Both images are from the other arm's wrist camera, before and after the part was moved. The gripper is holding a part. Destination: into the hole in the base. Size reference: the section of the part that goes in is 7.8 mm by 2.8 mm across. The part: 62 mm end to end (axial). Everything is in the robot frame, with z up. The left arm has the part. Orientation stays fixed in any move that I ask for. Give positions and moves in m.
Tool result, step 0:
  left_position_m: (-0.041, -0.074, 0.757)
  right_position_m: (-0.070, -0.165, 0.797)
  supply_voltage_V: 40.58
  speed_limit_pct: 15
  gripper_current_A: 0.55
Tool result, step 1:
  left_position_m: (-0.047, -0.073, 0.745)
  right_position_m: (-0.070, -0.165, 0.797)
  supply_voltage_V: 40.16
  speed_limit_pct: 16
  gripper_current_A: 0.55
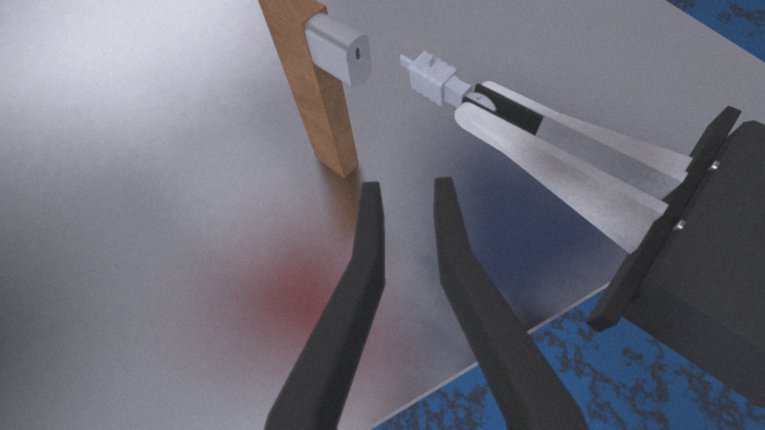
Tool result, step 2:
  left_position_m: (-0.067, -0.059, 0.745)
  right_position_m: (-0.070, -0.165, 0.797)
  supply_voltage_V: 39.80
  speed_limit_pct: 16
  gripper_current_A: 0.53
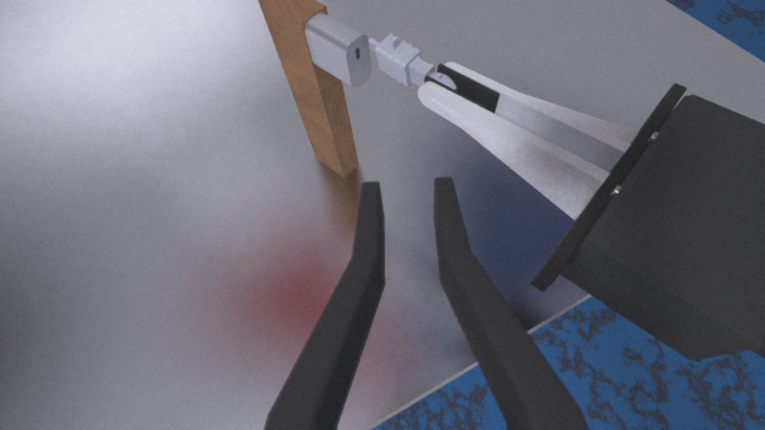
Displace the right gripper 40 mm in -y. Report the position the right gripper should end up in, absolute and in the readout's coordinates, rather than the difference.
(-0.070, -0.205, 0.797)
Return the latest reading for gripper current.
0.53 A
